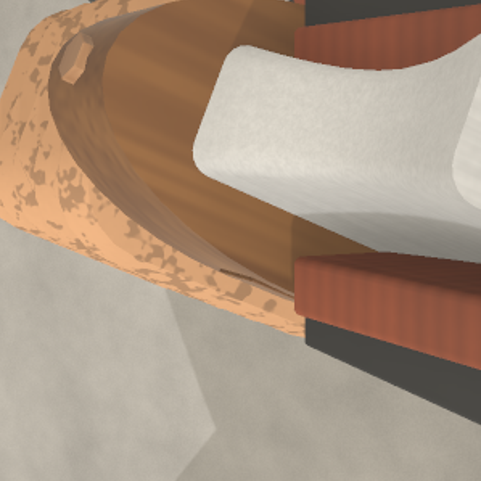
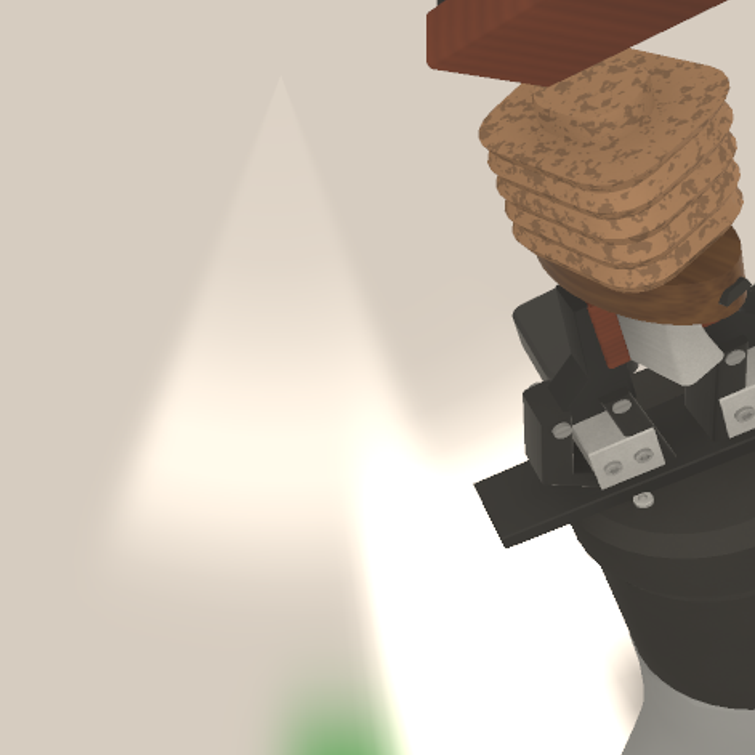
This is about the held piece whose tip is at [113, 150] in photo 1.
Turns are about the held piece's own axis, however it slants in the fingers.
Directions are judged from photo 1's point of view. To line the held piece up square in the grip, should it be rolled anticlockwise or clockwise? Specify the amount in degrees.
anticlockwise, 23°
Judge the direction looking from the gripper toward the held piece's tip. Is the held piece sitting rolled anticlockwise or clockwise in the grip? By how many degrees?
clockwise, 23°
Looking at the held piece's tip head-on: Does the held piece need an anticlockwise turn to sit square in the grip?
no
